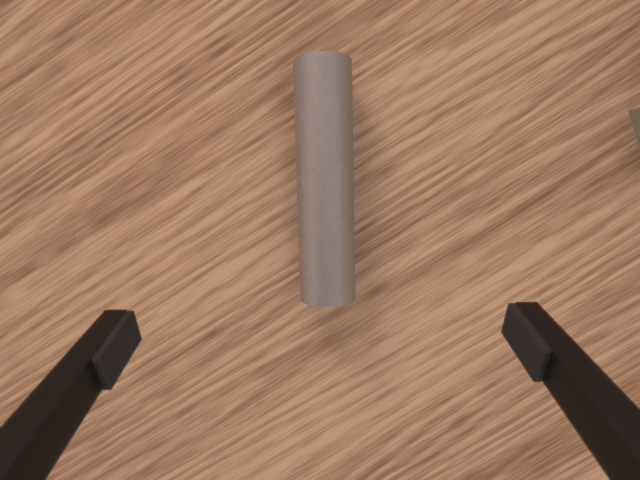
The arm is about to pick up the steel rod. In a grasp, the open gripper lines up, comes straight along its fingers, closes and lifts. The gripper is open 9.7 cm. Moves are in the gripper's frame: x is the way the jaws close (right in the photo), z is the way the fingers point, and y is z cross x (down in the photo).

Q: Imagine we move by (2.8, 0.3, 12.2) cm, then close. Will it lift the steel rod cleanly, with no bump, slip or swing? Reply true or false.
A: true
